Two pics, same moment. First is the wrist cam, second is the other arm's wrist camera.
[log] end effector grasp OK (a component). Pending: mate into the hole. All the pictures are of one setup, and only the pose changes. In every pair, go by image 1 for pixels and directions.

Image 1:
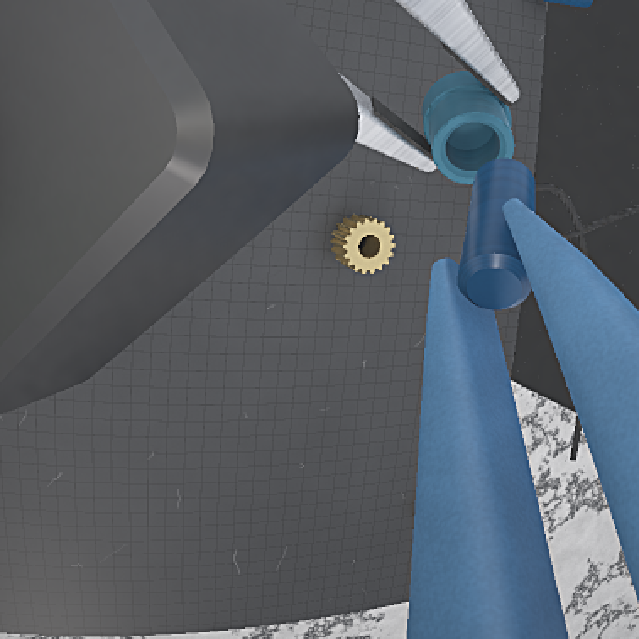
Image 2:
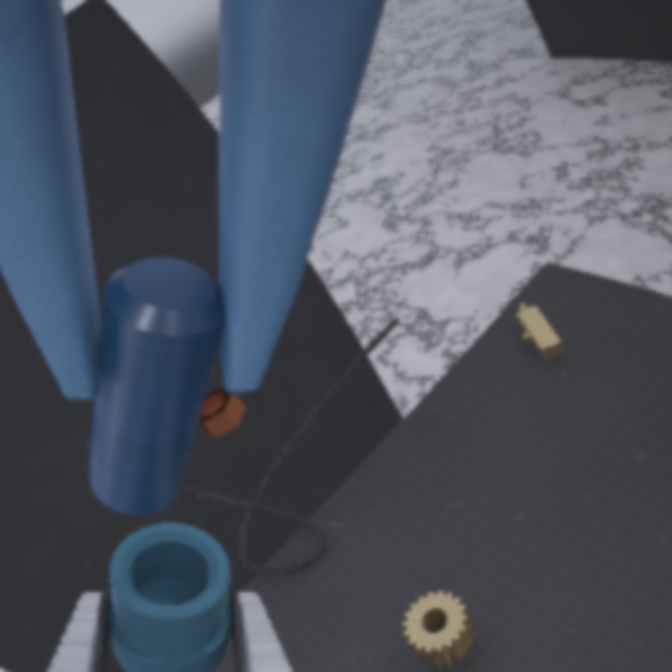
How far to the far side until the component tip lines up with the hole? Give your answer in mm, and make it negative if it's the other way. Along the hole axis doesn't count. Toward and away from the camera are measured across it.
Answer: 2
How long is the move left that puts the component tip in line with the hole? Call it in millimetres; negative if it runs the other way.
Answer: 5
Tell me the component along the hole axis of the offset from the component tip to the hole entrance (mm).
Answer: 20

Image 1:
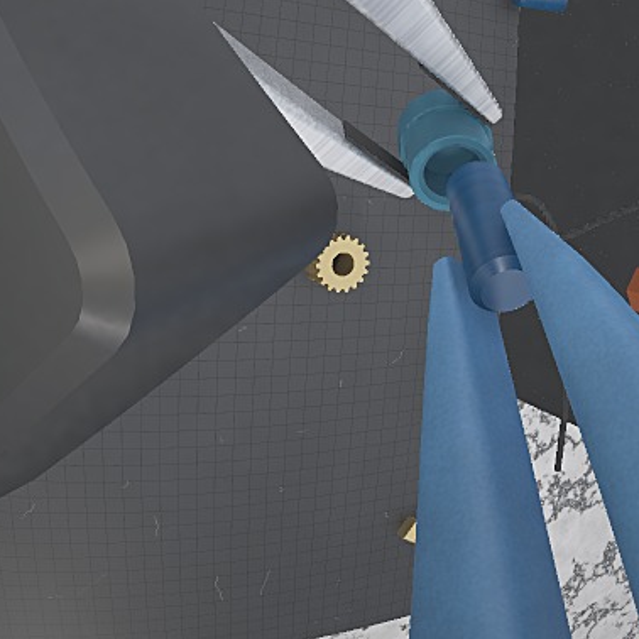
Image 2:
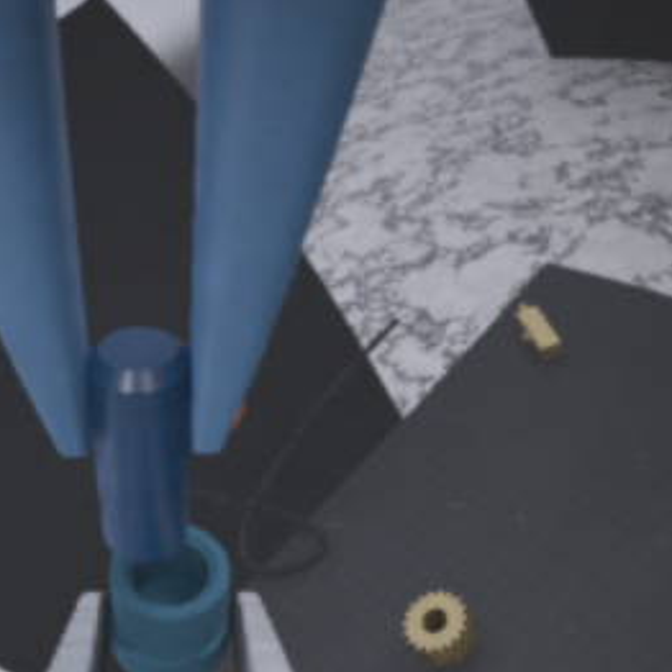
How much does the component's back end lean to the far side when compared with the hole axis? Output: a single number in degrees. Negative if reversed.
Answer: 0
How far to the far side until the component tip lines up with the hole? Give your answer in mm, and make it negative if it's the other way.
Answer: 1
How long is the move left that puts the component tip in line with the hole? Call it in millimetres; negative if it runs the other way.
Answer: 4
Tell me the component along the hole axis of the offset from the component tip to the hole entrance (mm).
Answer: 7

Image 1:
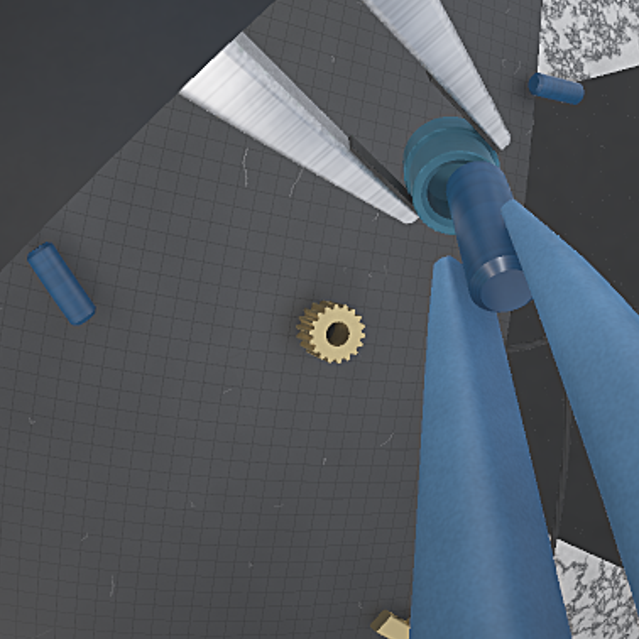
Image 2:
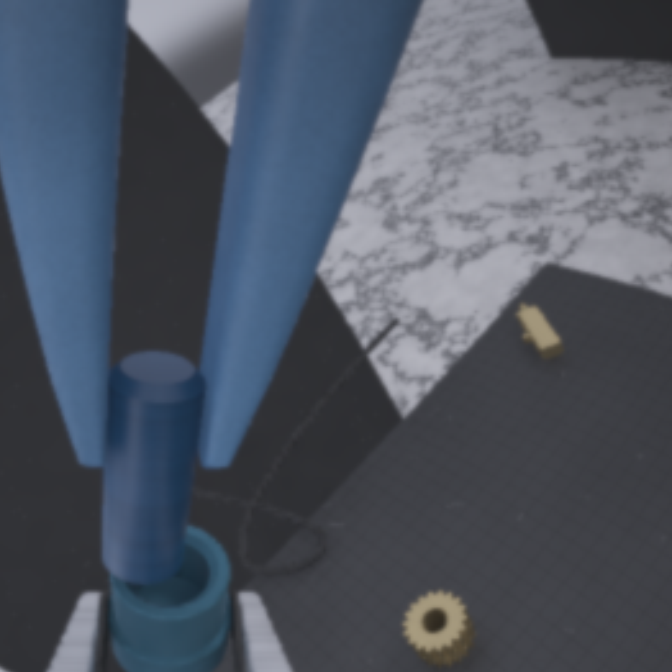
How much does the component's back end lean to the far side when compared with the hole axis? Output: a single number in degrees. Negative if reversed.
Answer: 11
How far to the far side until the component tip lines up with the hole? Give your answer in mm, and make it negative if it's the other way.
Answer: 2
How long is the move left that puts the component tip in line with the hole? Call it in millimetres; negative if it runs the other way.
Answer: 5
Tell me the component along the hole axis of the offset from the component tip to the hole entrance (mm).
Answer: 1

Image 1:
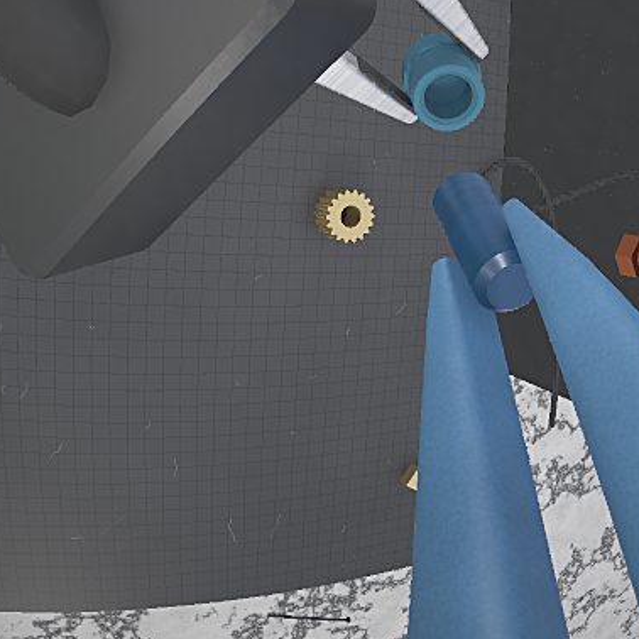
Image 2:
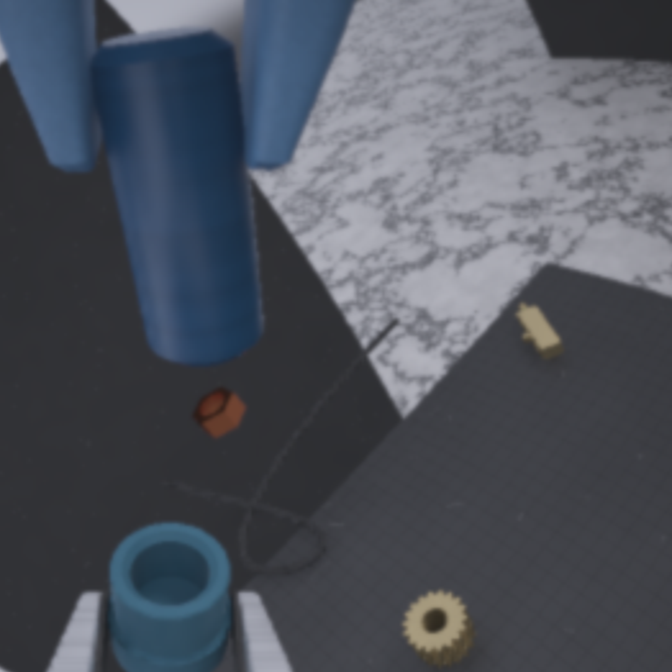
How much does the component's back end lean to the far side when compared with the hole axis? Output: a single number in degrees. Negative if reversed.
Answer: -4
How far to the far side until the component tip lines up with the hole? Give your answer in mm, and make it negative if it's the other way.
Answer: -2
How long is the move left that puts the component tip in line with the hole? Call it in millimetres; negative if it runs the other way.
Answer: -4
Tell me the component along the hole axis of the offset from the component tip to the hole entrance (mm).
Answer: 47

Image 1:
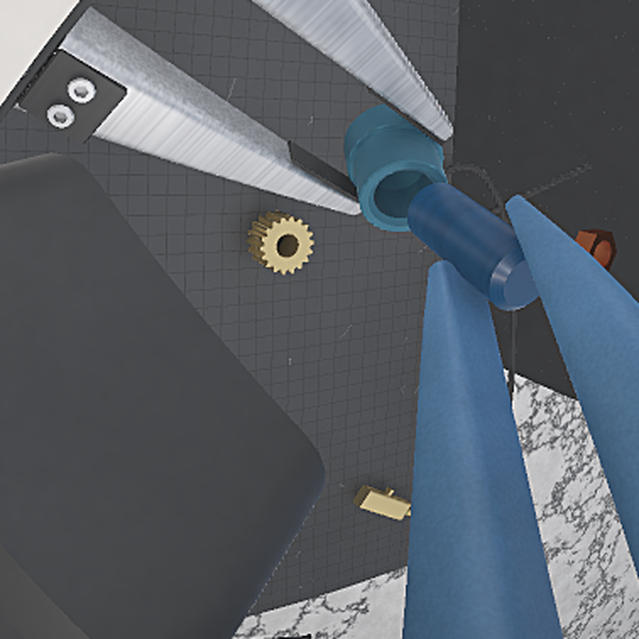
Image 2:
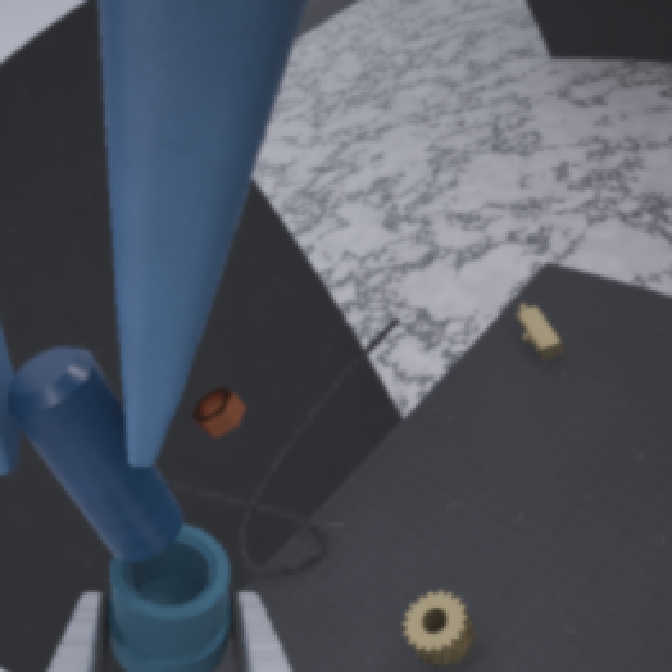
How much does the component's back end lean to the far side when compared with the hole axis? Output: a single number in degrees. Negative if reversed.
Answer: -10
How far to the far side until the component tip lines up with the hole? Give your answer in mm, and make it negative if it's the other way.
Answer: -2
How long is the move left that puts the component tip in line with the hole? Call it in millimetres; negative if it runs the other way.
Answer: 5
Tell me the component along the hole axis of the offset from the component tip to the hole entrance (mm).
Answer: 4

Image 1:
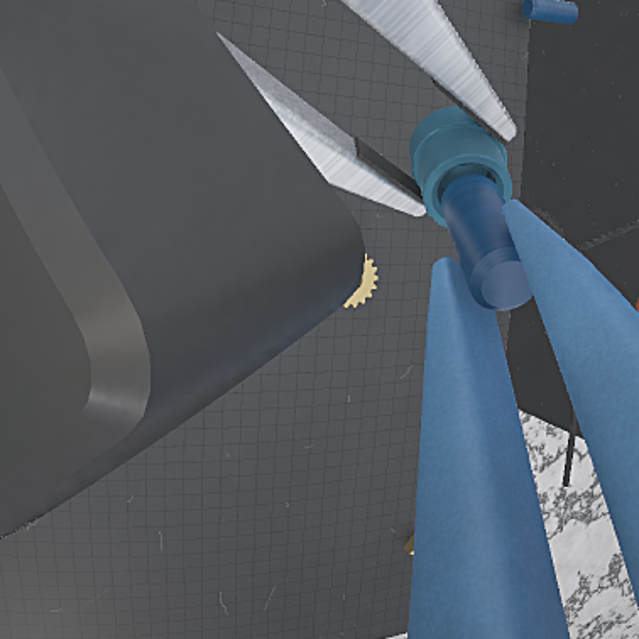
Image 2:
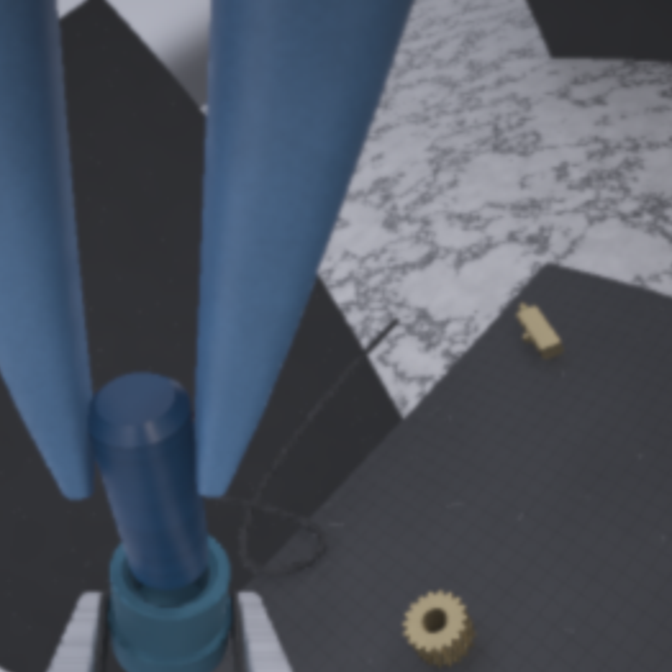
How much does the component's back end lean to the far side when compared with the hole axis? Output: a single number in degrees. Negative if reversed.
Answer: -6
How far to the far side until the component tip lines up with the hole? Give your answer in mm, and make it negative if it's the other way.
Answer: 0
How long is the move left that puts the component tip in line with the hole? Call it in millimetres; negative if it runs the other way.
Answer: 0
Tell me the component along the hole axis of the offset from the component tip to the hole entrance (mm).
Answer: 2
